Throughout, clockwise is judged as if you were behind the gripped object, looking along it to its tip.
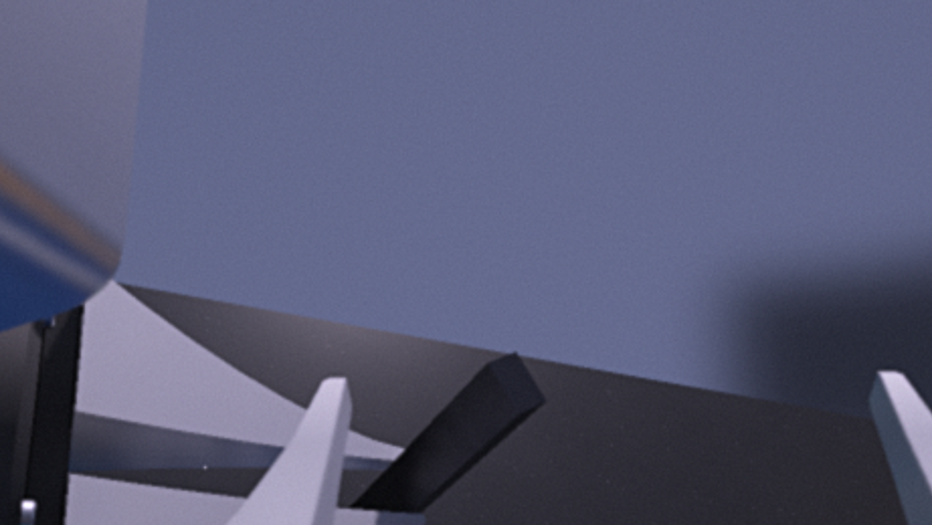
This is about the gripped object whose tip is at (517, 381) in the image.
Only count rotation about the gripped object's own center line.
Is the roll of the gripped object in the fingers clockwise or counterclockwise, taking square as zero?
Clockwise

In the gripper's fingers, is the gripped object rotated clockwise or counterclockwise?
Clockwise
